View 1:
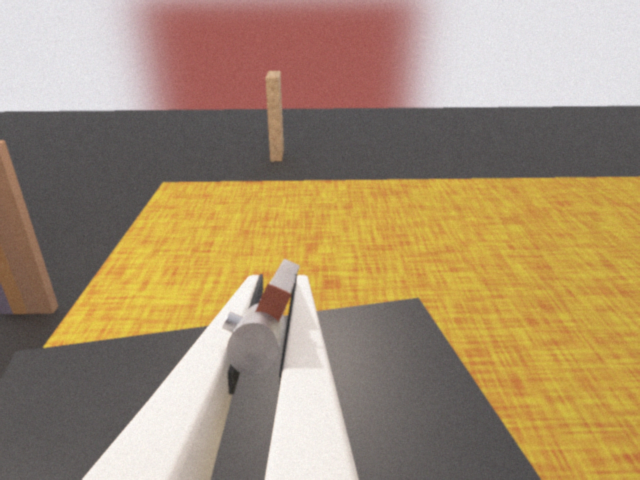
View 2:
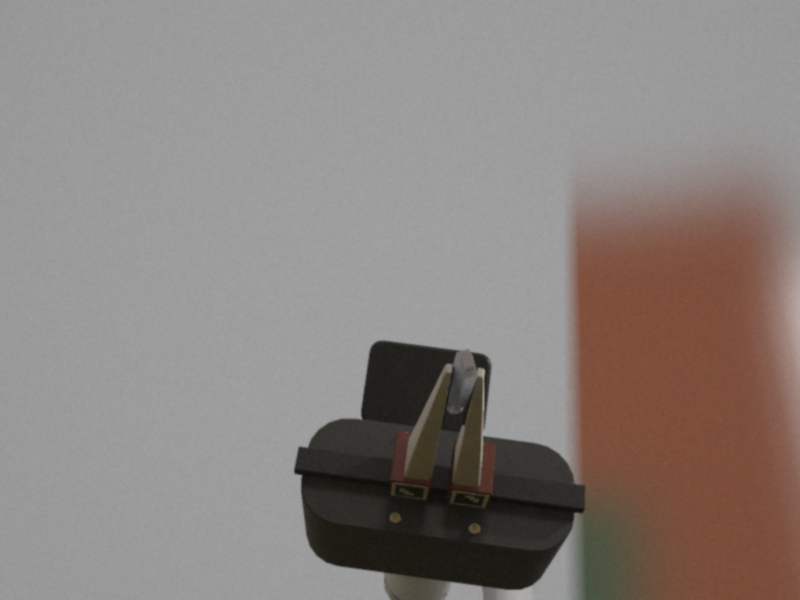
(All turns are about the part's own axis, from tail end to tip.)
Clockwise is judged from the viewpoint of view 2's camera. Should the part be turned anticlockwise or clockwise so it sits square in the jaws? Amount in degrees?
24° clockwise

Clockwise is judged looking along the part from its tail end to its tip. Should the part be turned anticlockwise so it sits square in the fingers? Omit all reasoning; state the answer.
yes

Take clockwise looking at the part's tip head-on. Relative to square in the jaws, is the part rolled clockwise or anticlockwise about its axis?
anticlockwise
